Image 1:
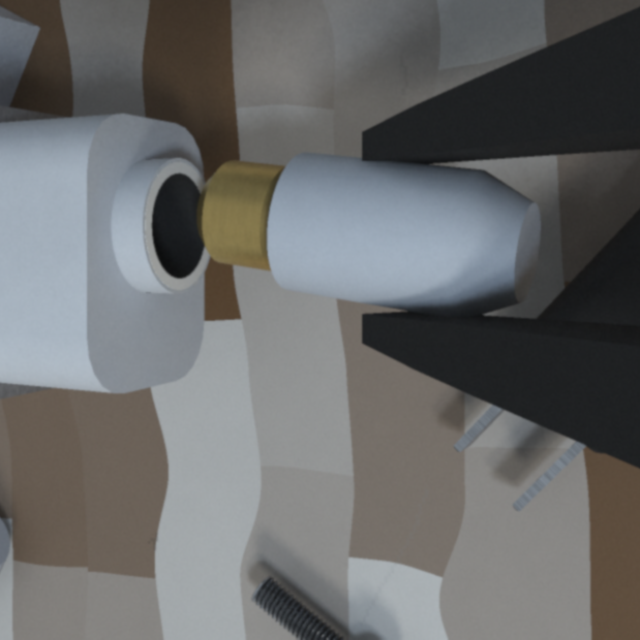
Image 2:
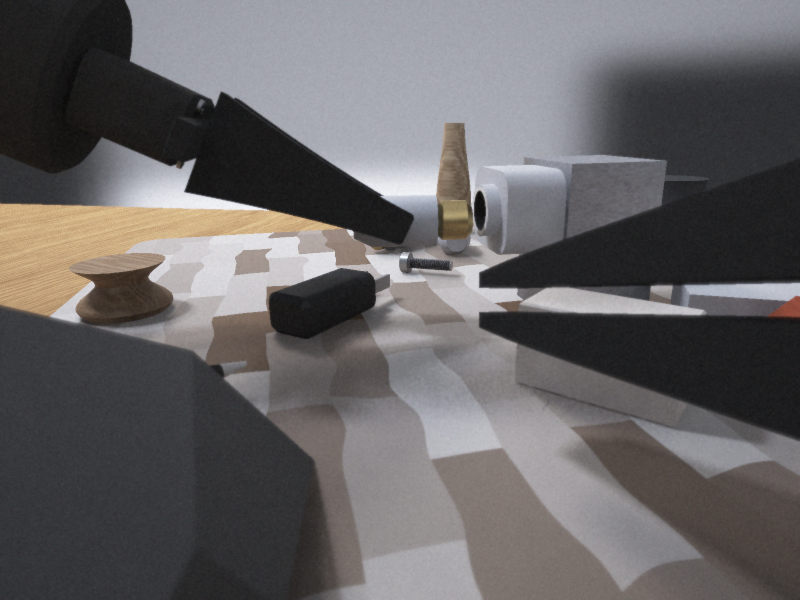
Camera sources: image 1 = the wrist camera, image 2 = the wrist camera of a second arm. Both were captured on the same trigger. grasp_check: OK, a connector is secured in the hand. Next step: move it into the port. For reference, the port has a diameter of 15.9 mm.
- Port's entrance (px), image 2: (479, 210)
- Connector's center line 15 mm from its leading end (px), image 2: (433, 220)
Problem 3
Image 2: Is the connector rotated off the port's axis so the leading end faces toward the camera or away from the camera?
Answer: Toward
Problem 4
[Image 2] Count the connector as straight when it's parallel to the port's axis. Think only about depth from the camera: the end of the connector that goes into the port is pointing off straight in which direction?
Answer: Toward the camera
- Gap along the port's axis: 4.4 mm
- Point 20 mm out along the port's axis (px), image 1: (301, 225)
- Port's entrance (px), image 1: (180, 225)
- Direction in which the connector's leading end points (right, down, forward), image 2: [1.00, -0.03, 0.03]
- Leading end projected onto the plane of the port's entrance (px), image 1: (190, 210)
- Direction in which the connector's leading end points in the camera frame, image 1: [-0.86, -0.13, 0.49]
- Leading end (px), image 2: (470, 219)
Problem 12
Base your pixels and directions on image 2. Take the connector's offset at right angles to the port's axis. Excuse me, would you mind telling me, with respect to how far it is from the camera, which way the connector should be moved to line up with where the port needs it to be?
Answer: Farther from the camera
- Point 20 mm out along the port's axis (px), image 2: (431, 212)
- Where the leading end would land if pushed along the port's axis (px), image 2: (481, 219)
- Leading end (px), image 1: (215, 210)
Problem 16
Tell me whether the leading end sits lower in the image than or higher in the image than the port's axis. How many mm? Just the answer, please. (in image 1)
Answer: 2.3 mm higher
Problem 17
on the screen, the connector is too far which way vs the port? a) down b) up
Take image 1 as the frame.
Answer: b
